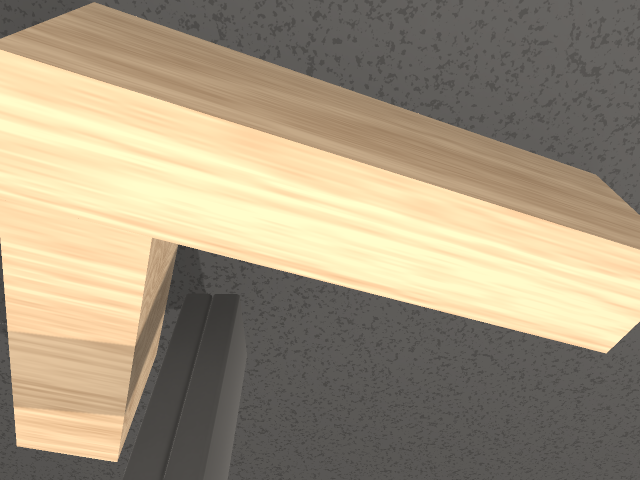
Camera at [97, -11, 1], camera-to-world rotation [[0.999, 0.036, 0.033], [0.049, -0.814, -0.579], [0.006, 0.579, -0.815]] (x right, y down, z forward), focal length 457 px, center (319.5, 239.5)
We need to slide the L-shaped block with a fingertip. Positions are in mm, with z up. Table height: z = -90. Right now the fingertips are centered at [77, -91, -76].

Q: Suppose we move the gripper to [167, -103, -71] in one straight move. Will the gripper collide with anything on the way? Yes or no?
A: No

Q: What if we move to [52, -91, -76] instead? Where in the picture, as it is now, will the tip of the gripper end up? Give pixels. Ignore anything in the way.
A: [113, 322]

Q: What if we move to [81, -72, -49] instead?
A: [203, 359]

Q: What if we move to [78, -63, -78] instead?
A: [215, 218]

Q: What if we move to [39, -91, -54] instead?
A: [3, 399]

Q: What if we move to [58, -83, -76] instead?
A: [133, 296]
